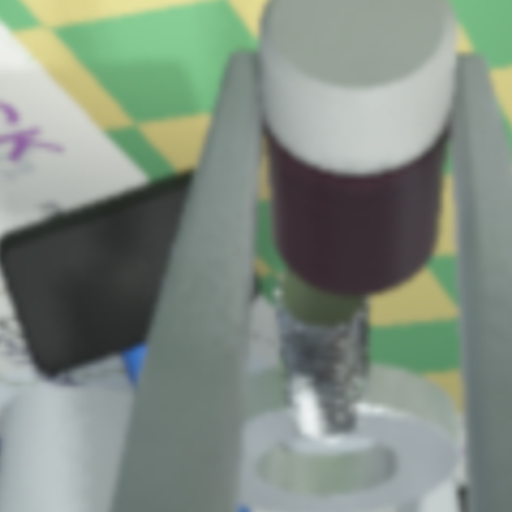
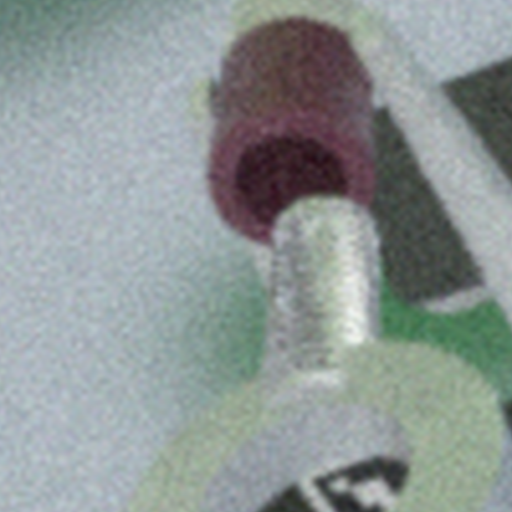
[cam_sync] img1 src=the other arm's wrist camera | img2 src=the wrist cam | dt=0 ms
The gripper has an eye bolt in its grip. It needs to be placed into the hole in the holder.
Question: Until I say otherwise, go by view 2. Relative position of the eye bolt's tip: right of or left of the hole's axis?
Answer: right
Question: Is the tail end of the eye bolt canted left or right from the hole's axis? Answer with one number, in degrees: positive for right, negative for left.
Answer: 0
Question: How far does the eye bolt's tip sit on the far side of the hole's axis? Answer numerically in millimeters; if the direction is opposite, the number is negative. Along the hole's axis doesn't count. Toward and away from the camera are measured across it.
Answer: -0.3
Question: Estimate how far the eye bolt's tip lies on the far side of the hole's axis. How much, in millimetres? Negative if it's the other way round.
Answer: -0.3
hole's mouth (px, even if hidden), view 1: (355, 226)
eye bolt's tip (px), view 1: (323, 289)
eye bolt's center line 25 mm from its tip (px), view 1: (325, 400)
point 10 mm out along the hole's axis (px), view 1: (355, 280)
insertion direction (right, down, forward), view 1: [0.01, -0.69, -0.72]
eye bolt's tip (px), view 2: (325, 238)
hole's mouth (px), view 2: (290, 183)
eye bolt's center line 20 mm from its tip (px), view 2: (321, 373)
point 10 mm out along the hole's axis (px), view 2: (287, 241)
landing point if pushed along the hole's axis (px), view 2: (327, 182)
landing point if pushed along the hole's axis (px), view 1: (321, 238)
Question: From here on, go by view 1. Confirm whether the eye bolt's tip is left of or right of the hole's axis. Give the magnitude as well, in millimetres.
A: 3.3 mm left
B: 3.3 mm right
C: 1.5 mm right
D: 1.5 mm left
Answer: A
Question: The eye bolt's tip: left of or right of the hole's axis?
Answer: left
